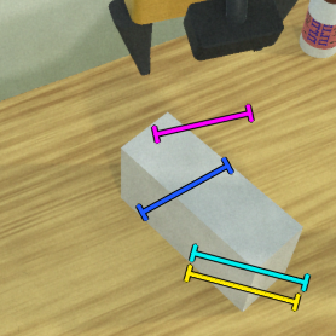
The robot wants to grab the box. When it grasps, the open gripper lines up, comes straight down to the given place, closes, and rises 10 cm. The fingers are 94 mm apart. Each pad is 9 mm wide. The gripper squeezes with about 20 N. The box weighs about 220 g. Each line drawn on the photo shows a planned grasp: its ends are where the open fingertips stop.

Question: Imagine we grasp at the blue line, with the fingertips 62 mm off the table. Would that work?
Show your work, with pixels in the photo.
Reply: Open fingertips: (142, 212) and (227, 165)
Way in: clear.
The fingers overlap it by 28 mm from their tips.
Width at the pads: 61 mm
Once gripped, the pads press on it about 10° from head-on.
Weight: about 220 g
Center of mass: (204, 211), 21 mm horizontally from the middle of where it's gripped
The pads can hold that.
Answer: Yes
